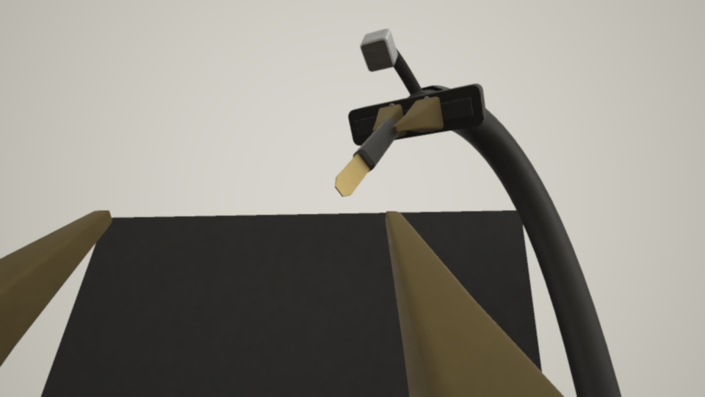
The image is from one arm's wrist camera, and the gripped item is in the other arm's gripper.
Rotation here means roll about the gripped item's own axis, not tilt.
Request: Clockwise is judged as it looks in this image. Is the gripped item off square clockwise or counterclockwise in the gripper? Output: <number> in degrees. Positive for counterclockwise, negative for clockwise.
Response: 24
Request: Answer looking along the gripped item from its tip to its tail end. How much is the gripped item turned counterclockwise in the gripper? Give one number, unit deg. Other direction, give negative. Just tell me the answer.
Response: 24
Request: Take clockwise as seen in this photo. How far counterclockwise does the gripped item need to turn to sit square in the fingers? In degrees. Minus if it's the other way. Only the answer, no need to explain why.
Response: -24
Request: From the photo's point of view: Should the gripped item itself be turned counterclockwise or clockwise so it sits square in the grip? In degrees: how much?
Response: 24 degrees clockwise
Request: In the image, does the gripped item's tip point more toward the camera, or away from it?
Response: Toward
